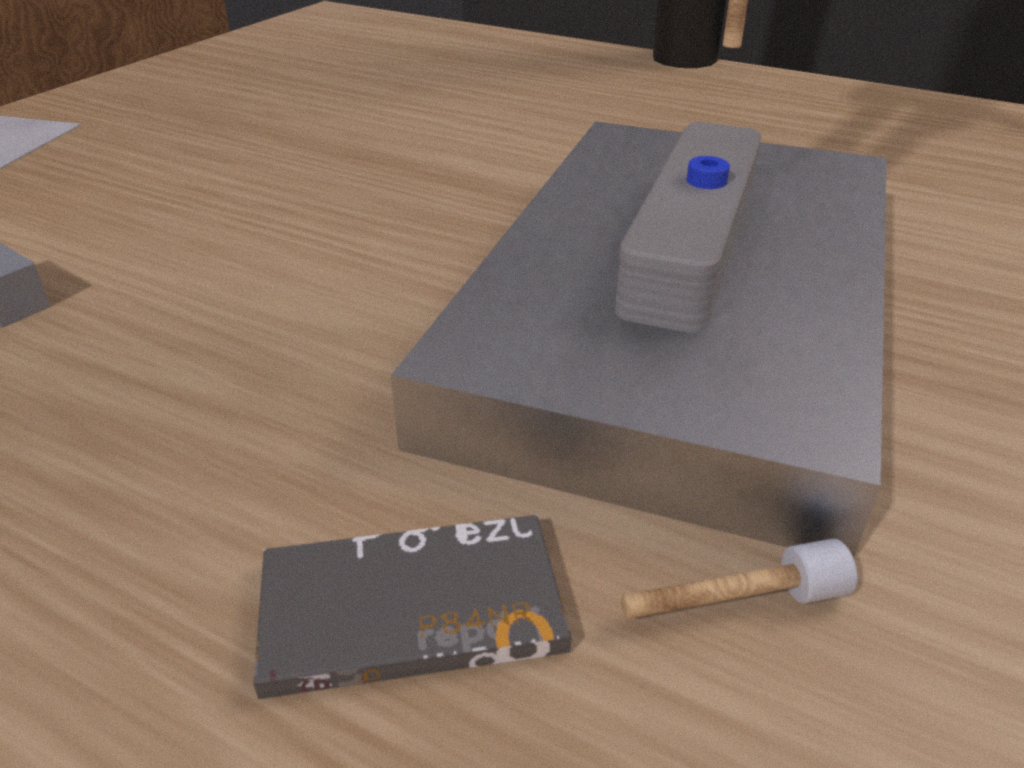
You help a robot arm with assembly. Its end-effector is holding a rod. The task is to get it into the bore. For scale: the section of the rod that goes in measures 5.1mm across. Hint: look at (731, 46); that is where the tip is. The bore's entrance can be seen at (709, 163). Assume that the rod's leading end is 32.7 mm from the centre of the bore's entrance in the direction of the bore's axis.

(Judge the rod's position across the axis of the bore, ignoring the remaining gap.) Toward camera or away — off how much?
5.7 mm away from the camera.
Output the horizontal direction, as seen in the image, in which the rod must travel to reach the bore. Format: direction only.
left
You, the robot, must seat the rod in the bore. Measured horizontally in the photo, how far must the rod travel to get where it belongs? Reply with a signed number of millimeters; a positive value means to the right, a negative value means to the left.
-1.4 mm
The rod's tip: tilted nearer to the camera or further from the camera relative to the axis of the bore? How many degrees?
nearer, 8 degrees
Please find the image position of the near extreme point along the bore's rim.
(708, 166)
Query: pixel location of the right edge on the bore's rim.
(718, 163)
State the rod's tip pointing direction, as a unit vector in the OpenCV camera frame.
[-0.03, 0.87, 0.49]
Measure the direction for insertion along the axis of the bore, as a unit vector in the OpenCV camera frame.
[0.00, 0.80, 0.60]
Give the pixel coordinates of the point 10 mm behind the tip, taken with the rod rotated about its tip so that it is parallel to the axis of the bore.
(737, 9)
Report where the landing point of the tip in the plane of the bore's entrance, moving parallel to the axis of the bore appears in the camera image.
(714, 156)
